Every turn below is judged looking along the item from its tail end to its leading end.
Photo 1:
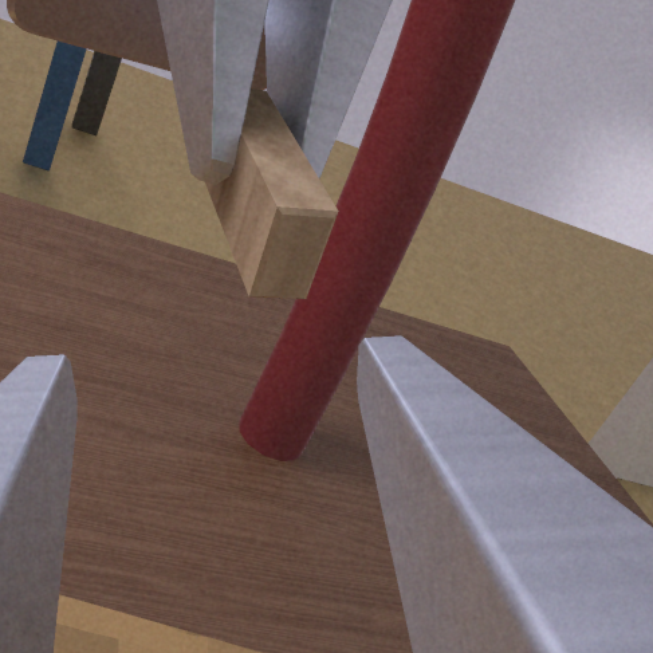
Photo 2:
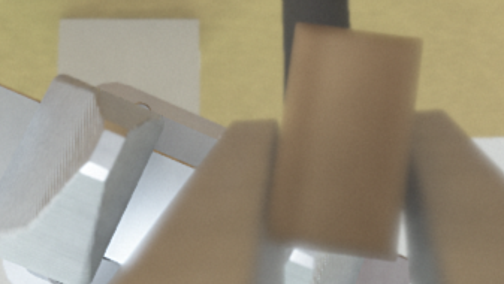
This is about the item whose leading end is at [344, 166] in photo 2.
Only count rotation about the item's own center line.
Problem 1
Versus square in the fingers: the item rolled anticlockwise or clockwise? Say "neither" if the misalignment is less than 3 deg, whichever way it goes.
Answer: Clockwise

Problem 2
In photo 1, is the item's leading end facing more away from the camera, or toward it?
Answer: Toward
